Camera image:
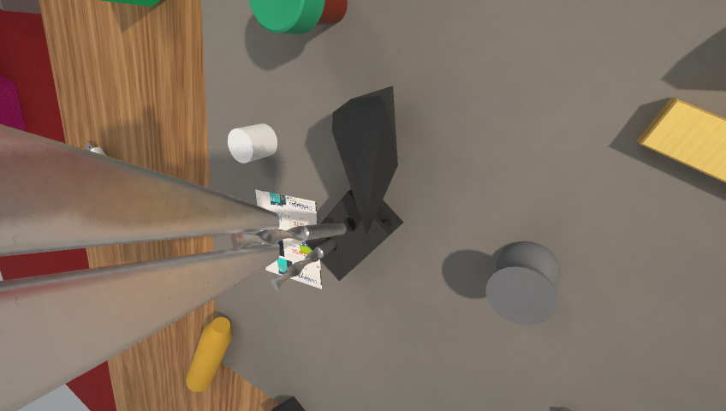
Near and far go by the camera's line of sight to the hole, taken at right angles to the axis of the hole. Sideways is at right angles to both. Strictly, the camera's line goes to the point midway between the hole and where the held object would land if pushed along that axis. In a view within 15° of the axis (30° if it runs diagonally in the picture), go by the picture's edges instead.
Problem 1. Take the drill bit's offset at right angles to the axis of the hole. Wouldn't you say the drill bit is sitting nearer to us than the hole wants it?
Yes
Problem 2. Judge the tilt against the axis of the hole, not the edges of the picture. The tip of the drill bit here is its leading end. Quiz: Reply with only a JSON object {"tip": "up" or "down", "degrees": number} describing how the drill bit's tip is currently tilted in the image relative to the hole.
{"tip": "down", "degrees": 16}
